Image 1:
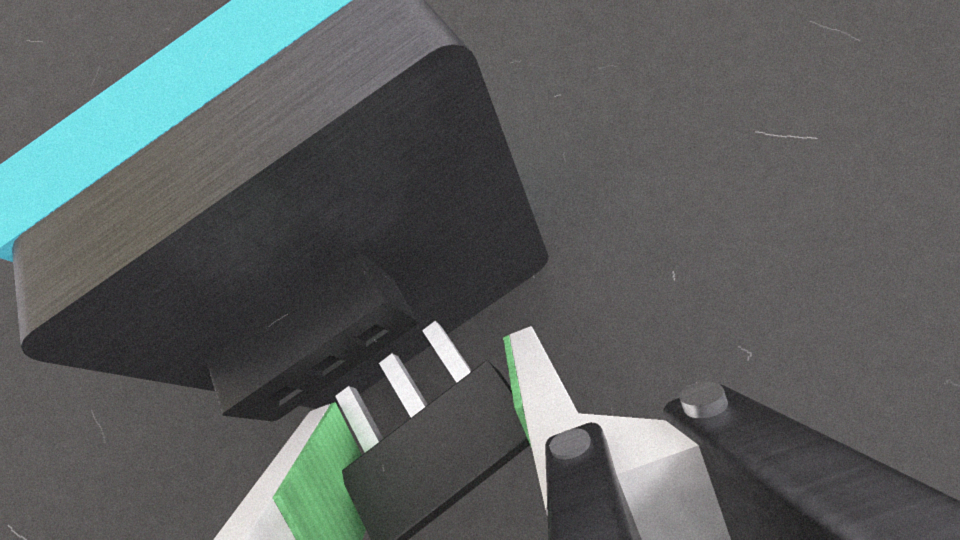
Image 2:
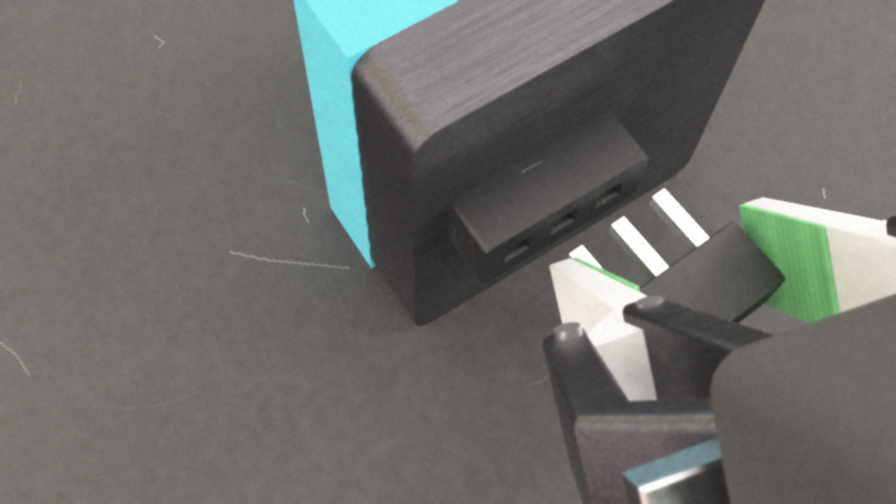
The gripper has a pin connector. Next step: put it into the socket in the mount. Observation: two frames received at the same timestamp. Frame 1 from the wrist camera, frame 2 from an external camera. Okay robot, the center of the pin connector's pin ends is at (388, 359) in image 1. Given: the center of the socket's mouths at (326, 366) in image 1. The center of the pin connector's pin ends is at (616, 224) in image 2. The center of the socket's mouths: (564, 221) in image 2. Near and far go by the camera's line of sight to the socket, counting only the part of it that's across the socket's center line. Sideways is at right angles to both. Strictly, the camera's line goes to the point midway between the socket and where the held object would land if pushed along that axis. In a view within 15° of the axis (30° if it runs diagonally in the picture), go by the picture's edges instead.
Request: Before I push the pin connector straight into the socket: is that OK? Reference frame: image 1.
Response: Not yet. Tilt the pin connector's tail end 4° to the left, pivoting on its leading end. Roll it 2° anticlockwise, as seen from its tail end. Shift the pin connector 13 mm to the left and 1 mm nearer to the camera. Then guide it straight in.
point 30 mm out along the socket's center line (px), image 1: (381, 495)
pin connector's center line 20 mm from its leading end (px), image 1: (434, 435)
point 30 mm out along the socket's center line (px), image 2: (649, 333)
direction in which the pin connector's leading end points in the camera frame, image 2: [-0.60, -0.74, 0.30]
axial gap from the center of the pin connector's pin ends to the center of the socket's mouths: 5 mm
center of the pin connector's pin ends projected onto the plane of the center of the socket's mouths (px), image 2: (603, 207)
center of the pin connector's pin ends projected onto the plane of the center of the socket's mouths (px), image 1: (380, 342)
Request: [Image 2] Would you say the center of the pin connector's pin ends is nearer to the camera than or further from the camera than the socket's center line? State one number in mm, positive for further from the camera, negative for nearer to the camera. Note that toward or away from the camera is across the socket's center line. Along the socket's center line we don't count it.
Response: +9
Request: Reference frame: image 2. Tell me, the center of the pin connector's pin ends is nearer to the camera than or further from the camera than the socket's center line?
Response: further
